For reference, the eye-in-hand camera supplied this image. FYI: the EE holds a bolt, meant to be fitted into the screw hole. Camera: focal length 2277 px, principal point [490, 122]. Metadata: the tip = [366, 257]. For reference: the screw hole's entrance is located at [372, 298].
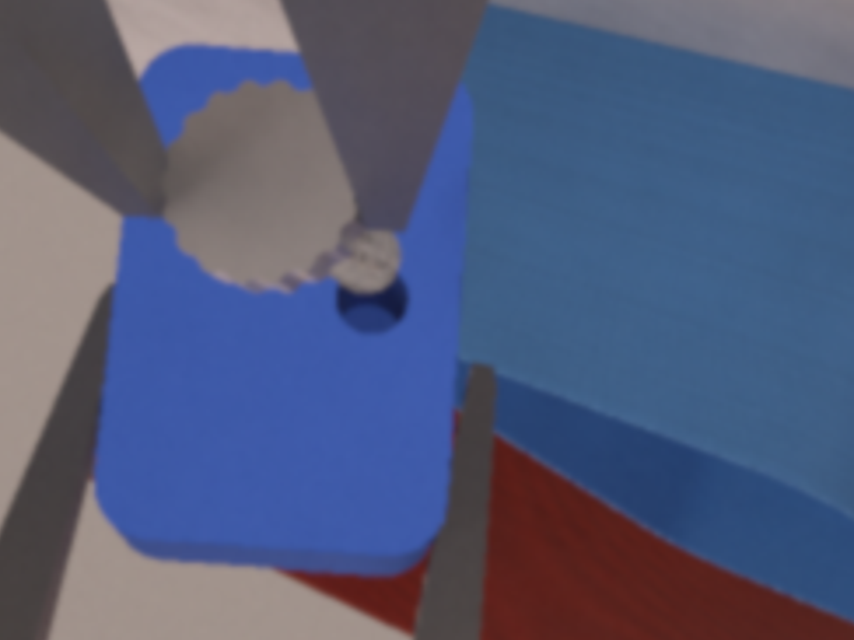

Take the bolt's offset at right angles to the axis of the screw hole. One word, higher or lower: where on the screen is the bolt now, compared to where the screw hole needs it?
higher

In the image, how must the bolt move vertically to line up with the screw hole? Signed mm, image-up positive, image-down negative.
-1.0 mm

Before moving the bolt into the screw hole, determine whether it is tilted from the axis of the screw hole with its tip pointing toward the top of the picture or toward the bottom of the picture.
up

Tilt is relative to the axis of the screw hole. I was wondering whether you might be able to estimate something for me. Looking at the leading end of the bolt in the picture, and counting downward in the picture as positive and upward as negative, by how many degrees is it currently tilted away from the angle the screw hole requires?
-3°

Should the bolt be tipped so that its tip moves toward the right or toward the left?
Its tip should move toward the left.

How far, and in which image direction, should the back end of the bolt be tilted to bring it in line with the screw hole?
14° to the right

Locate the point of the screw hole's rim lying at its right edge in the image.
[408, 299]

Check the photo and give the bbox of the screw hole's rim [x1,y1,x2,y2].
[335, 262, 408, 334]

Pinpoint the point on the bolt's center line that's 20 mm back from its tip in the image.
[304, 212]

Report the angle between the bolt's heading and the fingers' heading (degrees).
11

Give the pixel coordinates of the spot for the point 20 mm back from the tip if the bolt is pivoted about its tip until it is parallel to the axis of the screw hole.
[372, 199]

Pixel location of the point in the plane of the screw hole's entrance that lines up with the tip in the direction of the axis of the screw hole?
[363, 287]
